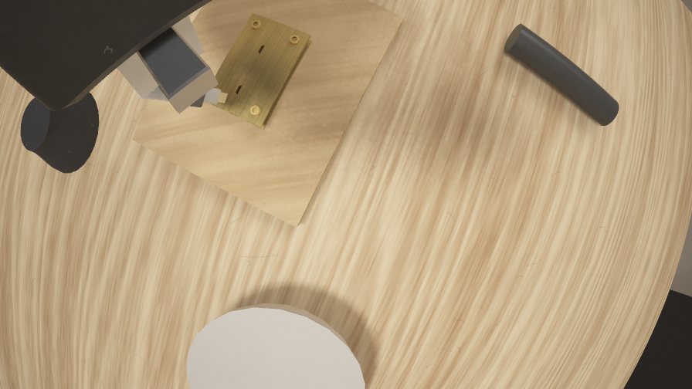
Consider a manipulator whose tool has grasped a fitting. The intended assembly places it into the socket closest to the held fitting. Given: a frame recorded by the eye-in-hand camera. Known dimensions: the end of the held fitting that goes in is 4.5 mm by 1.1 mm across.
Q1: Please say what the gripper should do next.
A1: Tilt the fitting's tail end 21° right and 5° up in the image, pivoting on its tip. Twist it 4° clockwise, as seen from its tail end. Move the fitting 4.0 mm right and 5.3 mm up in the image. Then guide it straight in.
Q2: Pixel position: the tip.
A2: (225, 98)
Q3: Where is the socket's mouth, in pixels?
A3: (238, 89)
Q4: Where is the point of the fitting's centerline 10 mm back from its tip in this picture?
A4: (210, 95)
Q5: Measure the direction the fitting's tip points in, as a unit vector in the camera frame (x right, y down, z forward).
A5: [0.35, -0.12, 0.93]
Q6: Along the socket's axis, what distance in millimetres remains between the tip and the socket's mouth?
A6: 5.7 mm
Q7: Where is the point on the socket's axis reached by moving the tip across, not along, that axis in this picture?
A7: (234, 86)
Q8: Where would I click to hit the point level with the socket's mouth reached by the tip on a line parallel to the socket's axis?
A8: (229, 101)
